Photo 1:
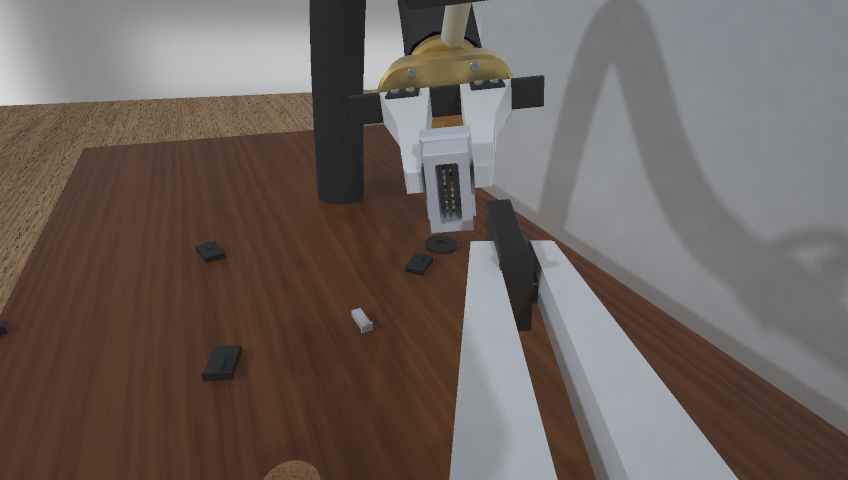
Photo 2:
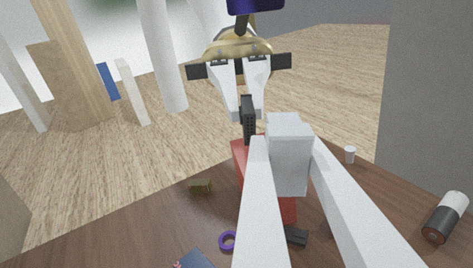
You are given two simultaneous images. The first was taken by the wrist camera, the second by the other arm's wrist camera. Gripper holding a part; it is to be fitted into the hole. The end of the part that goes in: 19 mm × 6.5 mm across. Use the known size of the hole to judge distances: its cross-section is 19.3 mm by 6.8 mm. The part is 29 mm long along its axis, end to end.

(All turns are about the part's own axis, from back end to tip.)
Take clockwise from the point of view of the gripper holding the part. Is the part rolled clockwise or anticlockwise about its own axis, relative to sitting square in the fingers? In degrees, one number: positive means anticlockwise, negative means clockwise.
4
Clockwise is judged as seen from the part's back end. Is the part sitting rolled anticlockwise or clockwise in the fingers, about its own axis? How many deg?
4 degrees anticlockwise
